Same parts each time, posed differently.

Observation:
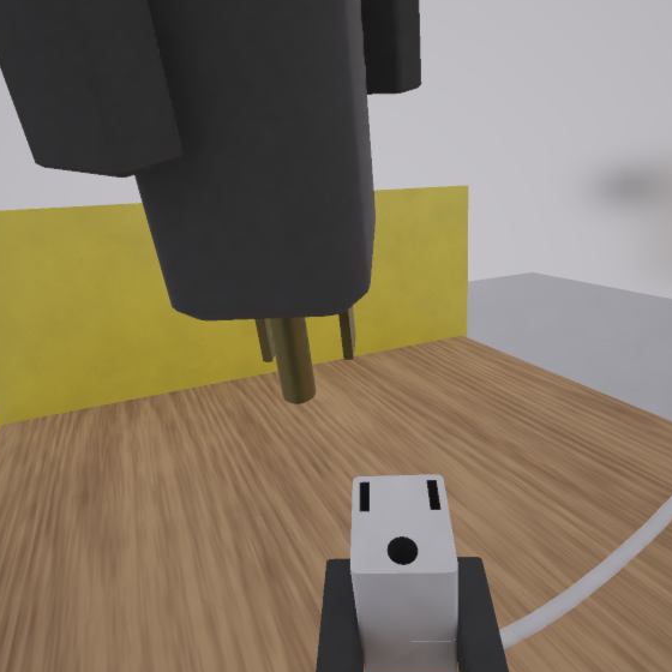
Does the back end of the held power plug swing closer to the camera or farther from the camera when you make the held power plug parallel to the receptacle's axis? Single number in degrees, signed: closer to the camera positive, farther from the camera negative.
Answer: 0

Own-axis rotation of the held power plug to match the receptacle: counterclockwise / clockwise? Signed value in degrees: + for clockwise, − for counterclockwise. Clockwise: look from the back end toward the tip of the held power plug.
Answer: -2
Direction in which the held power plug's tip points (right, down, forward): [0.10, 0.89, 0.44]

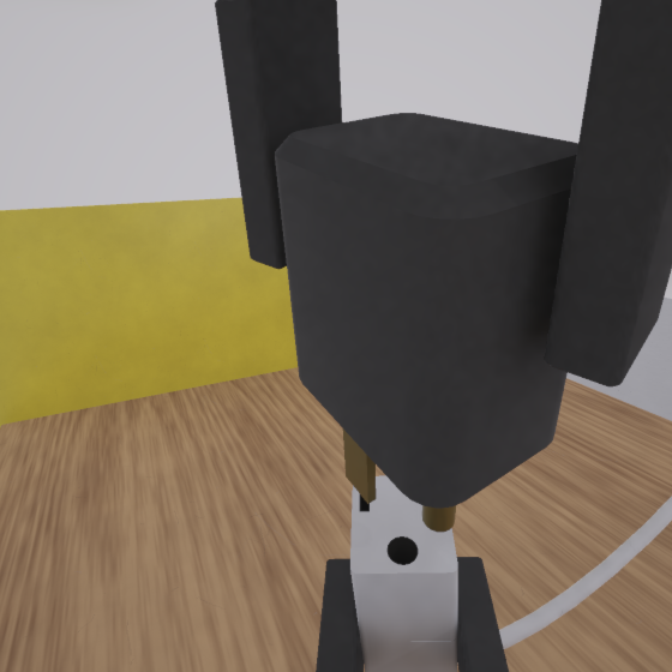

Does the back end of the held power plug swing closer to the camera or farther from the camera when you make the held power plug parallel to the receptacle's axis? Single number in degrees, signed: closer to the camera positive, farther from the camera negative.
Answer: -2

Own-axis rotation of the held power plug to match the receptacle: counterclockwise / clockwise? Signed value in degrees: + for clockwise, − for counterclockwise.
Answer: 35
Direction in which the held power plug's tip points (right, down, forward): [0.05, 0.88, 0.47]

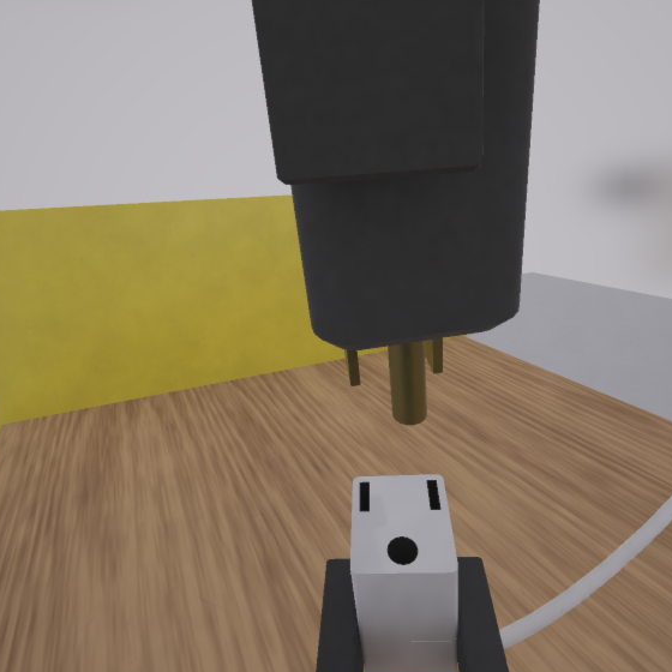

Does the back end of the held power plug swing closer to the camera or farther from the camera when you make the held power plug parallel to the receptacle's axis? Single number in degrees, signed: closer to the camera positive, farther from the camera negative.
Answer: 0

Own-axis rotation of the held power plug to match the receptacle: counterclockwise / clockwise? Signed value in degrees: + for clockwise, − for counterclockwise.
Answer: 9
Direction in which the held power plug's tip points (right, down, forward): [0.10, 0.89, 0.44]

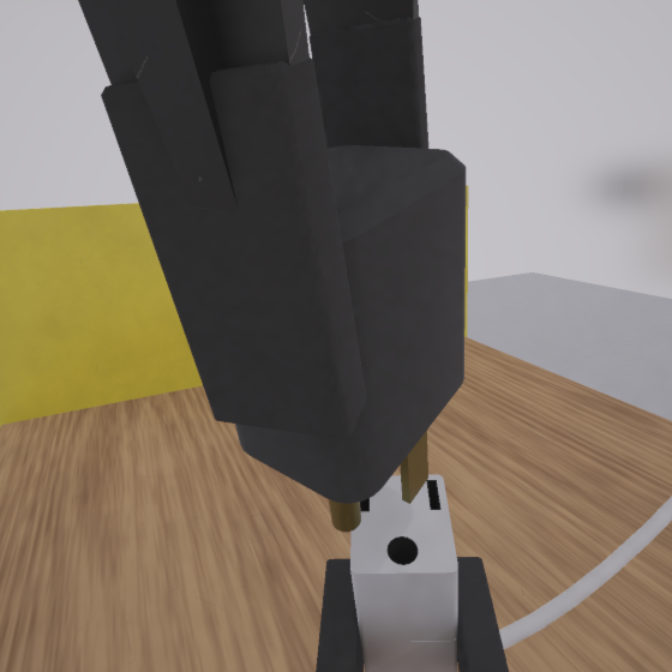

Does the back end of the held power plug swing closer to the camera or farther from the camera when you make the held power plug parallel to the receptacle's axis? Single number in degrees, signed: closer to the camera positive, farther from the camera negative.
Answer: 0

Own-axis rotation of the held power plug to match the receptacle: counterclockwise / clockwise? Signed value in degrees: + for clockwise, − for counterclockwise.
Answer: -34
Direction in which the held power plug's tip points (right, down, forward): [0.10, 0.89, 0.44]

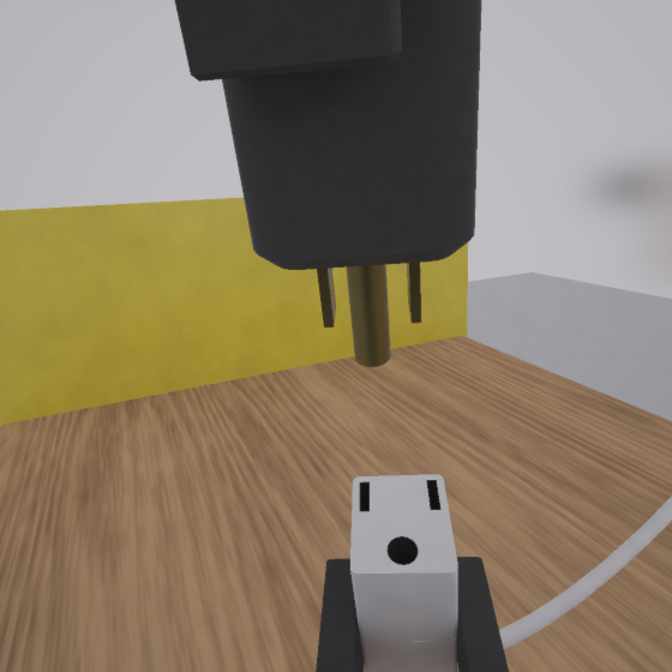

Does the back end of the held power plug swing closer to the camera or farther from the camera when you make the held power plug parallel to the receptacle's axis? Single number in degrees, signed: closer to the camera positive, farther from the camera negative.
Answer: -1

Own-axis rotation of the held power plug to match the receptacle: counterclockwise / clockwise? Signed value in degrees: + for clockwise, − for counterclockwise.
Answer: 0
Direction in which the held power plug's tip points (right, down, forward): [0.10, 0.89, 0.45]

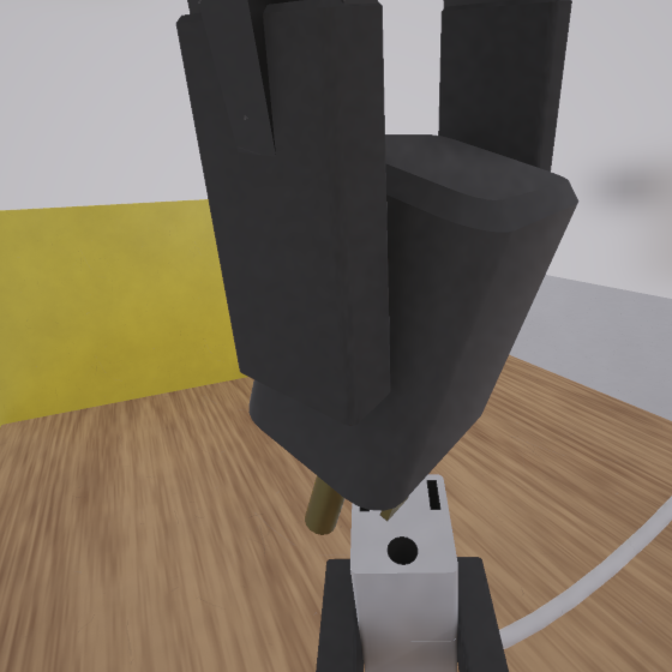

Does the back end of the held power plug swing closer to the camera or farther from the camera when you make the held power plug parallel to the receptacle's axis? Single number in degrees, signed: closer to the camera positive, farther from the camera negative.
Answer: 0

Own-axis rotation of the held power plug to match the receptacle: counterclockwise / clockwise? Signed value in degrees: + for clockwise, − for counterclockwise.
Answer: -35
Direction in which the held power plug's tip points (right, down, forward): [-0.22, 0.88, 0.43]

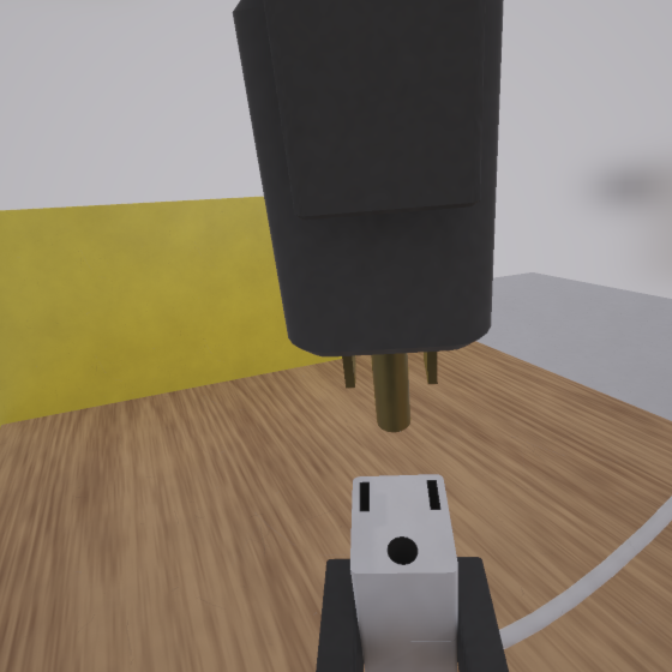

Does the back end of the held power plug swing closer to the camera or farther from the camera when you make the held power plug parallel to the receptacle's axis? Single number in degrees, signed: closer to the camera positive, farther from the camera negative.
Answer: 0

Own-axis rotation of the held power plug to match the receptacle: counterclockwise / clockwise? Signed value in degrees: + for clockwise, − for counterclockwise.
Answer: 0
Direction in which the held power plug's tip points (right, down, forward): [0.10, 0.89, 0.44]
